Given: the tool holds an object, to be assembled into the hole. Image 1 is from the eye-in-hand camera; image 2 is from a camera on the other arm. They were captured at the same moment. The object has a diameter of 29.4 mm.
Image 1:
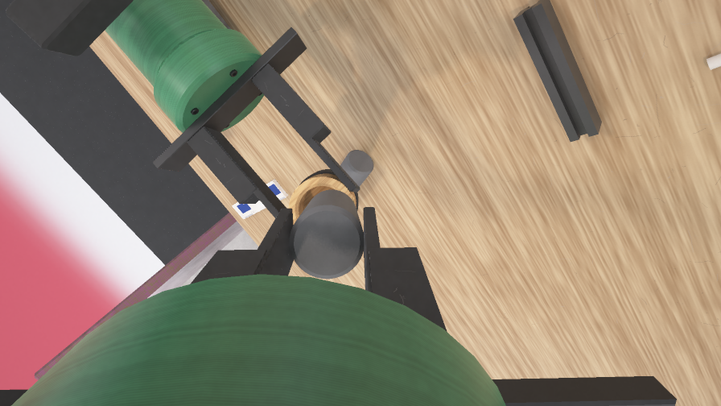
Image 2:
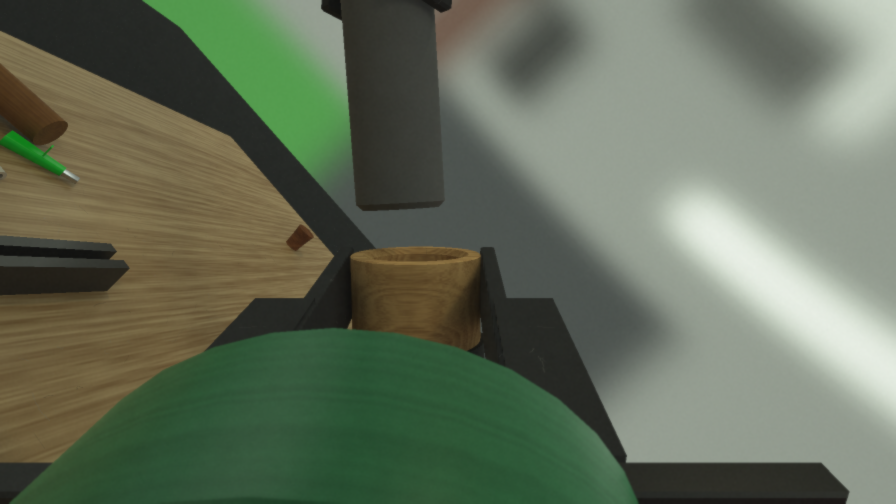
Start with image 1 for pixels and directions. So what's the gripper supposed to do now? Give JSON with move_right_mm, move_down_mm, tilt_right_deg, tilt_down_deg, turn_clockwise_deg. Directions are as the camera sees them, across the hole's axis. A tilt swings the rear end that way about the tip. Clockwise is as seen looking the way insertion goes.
{"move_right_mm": -7.0, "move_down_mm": 0.2, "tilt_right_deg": -2, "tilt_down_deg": 2, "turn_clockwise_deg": 0}

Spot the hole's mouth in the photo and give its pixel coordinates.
[322, 210]

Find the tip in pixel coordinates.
[331, 214]

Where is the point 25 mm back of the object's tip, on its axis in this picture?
[330, 221]

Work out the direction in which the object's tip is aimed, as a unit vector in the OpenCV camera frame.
[-0.06, -0.11, 0.99]

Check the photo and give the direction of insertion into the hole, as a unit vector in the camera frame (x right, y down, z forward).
[-0.02, -0.14, 0.99]

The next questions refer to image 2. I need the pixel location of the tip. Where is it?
[401, 208]

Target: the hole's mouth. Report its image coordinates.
[416, 253]

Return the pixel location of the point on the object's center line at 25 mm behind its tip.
[396, 132]

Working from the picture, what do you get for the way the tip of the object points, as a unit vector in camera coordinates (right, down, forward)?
[0.05, 0.99, 0.11]

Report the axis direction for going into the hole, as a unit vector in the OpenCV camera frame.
[0.00, 0.99, 0.12]

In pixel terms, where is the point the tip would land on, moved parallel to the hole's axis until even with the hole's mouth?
[401, 252]

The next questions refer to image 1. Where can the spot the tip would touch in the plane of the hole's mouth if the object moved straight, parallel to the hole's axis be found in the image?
[333, 210]

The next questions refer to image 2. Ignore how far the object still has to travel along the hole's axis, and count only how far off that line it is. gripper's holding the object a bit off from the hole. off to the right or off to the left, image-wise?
to the left

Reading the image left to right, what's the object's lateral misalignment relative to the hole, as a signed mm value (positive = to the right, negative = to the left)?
-4.8 mm
